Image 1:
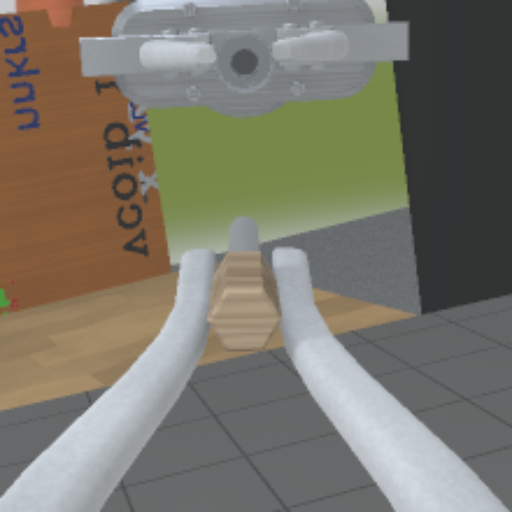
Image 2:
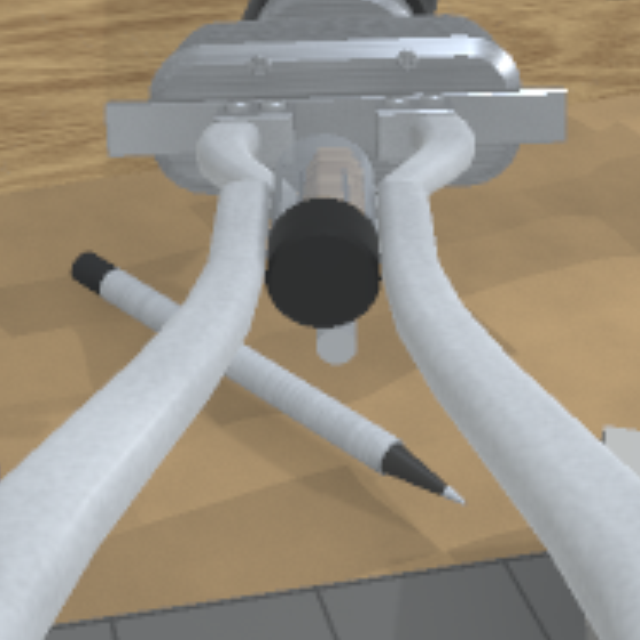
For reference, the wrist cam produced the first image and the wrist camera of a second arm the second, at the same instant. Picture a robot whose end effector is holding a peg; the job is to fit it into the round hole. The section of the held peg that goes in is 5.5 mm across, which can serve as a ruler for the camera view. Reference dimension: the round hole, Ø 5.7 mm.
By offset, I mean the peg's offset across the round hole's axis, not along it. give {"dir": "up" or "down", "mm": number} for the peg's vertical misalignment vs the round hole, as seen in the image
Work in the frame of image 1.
{"dir": "down", "mm": 31.5}
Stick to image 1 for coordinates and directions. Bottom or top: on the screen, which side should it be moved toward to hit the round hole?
top
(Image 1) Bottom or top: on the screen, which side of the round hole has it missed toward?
bottom
